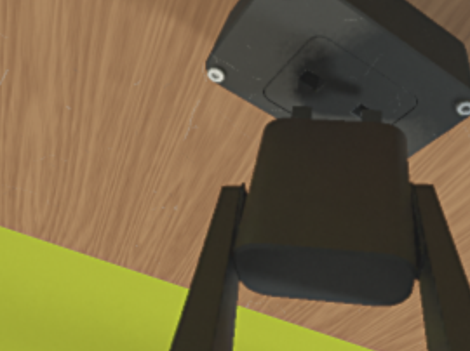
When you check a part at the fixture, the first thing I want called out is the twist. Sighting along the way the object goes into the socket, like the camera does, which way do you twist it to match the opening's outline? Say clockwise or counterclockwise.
clockwise
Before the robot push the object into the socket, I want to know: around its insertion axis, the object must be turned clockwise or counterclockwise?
Clockwise
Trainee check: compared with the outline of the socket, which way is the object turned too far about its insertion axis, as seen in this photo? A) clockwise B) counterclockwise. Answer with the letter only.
B
